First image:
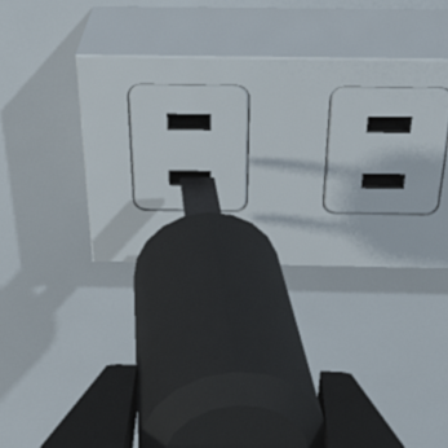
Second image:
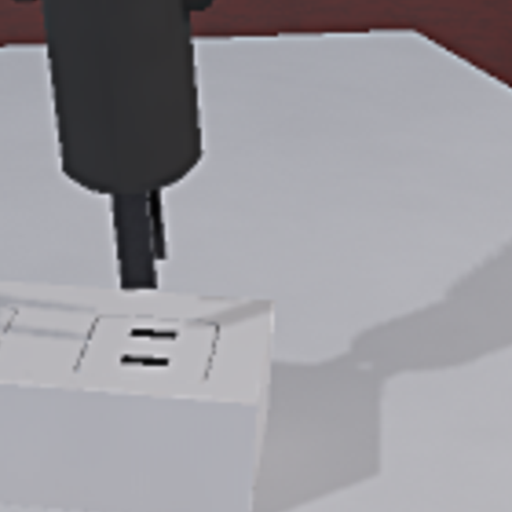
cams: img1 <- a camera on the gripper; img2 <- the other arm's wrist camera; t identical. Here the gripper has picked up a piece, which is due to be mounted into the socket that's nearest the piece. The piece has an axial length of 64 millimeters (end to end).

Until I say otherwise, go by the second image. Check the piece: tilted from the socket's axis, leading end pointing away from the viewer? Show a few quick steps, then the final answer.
If it were straight, the piece would be seen about 70° from end-on
It's seen about 66° from end-on
Its rear end leans 70 - 66 = 4° toward the viewer, so its leading end points away from the viewer
Answer: yes
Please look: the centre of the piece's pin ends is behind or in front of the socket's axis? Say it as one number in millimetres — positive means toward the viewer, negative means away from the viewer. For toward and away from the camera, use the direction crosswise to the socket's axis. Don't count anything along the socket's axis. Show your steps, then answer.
The second image: leading end at [144, 273], socket at [149, 347]
The first image: leading end at [197, 210], socket at [189, 150]
Let g be the gap along the axis, d the offset away from the second image's camera, and s the offset to the right in the second image
s ≈ -1.3 mm
In the second image it looks 13.1 mm out along the axis: 0.92 g + 0.39 d = 13.1
In the first image it looks 11.0 mm out along the axis: 0.52 g + 0.84 d + 0.18 s = 11.0
Solving: g = 11.6 mm, d = 6.2 mm
Answer: -6.2
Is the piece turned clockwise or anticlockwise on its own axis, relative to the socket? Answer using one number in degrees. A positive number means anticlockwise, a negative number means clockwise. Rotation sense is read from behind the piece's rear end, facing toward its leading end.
-1
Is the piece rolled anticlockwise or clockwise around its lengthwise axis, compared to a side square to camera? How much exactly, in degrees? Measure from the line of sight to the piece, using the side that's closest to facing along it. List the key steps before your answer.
Across its leading end, its midline runs from [127, 274] to [162, 273]
Square to the camera, that would run from [127, 275] to [162, 271]
So it's rolled about 10° clockwise
Answer: clockwise, 10°
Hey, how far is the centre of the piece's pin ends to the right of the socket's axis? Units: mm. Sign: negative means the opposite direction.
-1.3
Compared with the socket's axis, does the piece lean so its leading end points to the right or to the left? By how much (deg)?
right, 8°
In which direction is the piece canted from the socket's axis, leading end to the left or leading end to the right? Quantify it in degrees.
right, 8°
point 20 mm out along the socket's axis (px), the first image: [183, 208]
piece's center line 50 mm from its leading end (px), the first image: [224, 389]
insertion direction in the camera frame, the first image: [0.04, -0.51, 0.86]
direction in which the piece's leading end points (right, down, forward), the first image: [-0.08, -0.44, 0.90]
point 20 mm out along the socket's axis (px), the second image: [153, 241]
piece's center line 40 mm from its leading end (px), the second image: [121, 56]
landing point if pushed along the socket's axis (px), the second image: [142, 333]
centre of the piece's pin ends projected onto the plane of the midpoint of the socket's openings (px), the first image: [199, 177]
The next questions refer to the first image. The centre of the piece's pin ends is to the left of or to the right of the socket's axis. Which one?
right
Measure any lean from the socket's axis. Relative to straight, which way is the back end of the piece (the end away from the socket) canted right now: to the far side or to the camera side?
Camera side
